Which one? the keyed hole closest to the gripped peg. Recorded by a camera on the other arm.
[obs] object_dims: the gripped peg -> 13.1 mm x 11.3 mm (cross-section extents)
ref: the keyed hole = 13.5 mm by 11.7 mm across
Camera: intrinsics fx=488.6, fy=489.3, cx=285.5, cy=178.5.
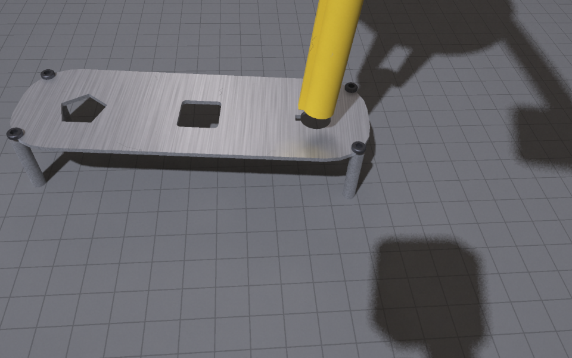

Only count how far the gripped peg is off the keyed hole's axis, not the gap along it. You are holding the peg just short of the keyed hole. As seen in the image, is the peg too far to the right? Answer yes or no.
Yes
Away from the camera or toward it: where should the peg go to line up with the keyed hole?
Away from it
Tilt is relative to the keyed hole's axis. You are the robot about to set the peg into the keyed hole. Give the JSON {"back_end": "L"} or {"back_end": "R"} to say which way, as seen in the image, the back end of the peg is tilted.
{"back_end": "R"}
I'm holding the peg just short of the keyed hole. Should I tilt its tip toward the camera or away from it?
Away from the camera.
